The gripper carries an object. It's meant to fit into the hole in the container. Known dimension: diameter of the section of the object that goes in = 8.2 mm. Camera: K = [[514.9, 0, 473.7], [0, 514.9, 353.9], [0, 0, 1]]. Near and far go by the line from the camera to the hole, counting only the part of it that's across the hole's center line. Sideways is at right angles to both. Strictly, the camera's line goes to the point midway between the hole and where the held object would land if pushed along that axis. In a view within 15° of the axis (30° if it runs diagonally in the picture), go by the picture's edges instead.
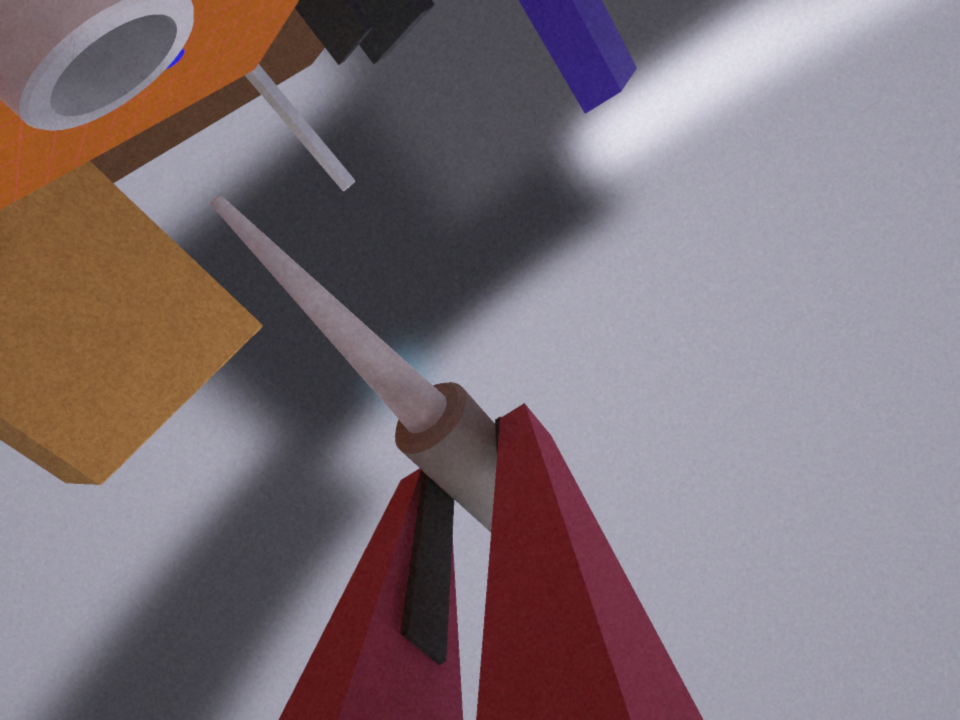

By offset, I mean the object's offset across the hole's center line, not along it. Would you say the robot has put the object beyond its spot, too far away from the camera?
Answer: Yes
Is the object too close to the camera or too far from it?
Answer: Too far
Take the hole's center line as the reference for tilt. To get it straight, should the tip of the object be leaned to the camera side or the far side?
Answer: Lean it 8.6° to the far side.
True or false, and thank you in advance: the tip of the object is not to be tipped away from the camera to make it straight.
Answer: False
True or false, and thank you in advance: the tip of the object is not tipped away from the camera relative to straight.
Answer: True
